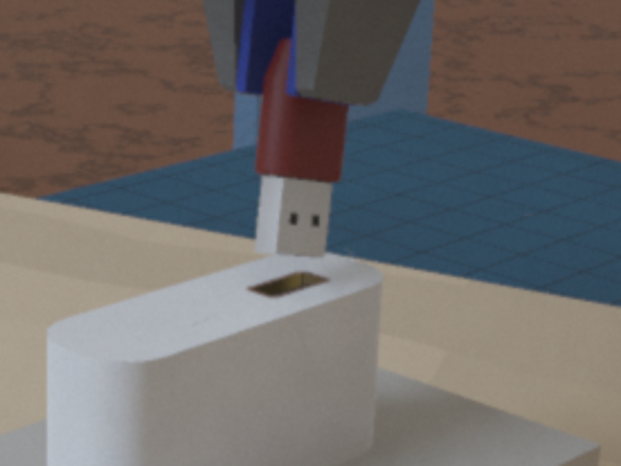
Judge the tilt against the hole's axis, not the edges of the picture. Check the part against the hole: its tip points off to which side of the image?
Left
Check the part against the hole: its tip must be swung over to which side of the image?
Right
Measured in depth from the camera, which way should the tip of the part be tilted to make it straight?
Away from the camera
